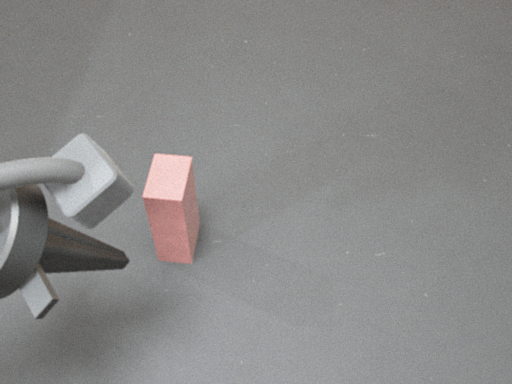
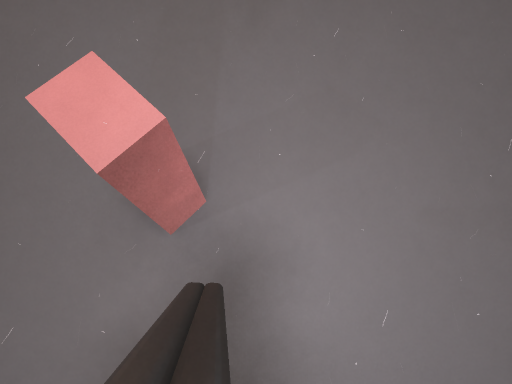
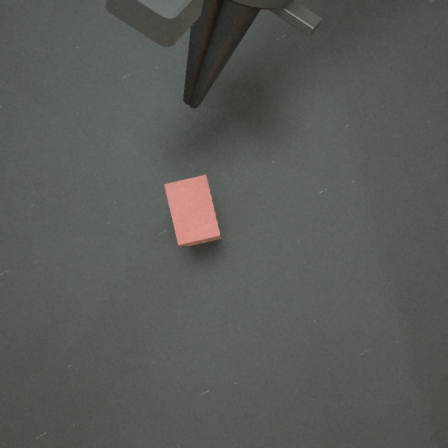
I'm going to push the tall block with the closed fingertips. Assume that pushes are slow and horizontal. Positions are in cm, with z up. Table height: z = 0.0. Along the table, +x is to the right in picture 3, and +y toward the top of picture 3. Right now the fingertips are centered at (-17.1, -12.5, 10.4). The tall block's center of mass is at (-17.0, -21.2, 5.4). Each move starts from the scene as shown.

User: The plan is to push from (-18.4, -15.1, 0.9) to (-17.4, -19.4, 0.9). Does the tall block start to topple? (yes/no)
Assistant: no

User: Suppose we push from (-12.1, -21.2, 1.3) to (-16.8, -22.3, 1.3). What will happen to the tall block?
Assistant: It slides, and turns clockwise by about 30° (seen from above).

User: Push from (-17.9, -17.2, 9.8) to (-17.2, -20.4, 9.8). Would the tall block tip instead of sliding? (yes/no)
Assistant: yes

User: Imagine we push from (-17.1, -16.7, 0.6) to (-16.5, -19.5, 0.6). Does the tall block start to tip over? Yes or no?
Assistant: No

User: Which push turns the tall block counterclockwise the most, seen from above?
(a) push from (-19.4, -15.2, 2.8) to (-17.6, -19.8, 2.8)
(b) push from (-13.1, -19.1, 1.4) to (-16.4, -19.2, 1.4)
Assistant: (b)
